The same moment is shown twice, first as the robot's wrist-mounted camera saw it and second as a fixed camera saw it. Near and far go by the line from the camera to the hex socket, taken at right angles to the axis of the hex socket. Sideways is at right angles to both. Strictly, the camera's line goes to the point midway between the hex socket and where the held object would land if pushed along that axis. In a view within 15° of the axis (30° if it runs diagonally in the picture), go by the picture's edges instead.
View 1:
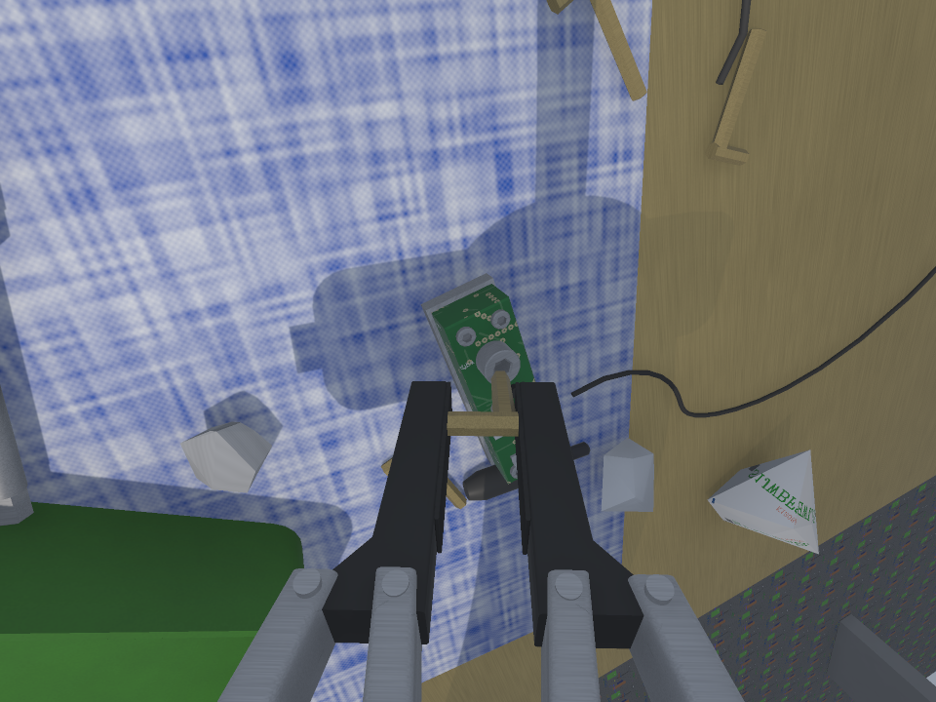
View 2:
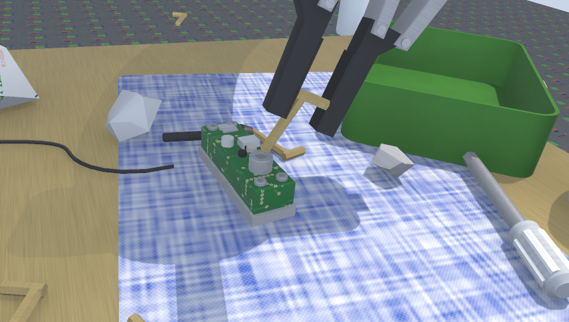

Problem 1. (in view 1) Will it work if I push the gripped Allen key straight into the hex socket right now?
Not yet. Swing the gripped Allen key's back end 9° right and 24° away from the camera, pivoting on its tip. Roll it 22° counterclockwise, as seen from its back end. Move the gripped Allen key 3 mm right. Then slide it straight in.
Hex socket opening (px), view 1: (503, 368)
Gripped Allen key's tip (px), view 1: (500, 378)
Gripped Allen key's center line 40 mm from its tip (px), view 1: (505, 424)
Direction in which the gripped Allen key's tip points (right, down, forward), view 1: [0.02, -0.23, 0.97]
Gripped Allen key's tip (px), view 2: (264, 149)
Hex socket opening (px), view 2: (261, 155)
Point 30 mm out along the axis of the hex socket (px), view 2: (265, 104)
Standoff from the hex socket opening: 2 mm
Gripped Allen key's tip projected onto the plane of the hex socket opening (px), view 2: (264, 153)
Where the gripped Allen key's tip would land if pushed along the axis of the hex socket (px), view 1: (497, 375)
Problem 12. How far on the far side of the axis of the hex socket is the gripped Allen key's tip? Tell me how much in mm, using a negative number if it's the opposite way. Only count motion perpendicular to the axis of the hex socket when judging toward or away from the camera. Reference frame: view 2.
+2
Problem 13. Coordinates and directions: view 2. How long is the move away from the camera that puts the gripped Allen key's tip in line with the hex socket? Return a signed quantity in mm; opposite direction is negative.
-2
